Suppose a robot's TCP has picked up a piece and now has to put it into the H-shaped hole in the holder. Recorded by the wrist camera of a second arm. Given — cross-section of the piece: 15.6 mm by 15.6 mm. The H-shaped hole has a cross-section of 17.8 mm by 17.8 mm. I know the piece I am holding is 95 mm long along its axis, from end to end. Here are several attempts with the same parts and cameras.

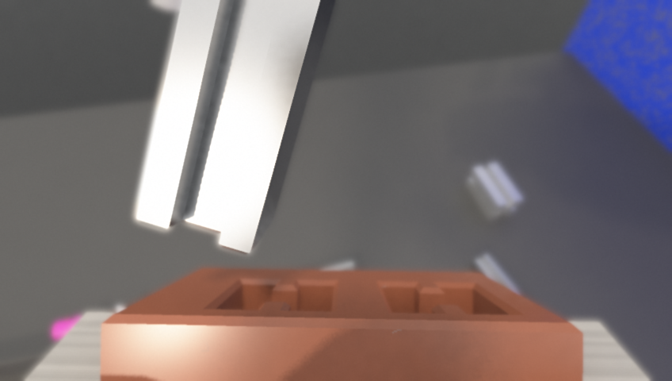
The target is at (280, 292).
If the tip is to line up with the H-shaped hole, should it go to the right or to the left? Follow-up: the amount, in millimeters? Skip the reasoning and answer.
right, 10.8 mm

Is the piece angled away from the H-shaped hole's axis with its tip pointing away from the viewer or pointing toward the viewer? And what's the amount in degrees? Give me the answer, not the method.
away, 15.4°
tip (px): (213, 223)

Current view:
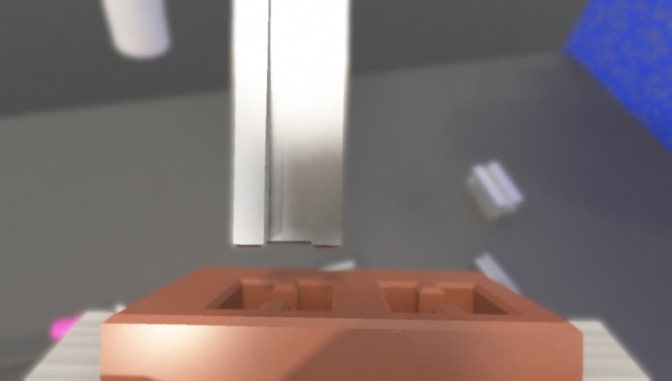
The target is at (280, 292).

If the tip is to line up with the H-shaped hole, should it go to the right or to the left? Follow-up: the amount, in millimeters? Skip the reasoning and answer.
left, 1.7 mm

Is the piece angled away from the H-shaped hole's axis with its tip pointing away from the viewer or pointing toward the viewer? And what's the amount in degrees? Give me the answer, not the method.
toward, 0.1°
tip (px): (291, 241)
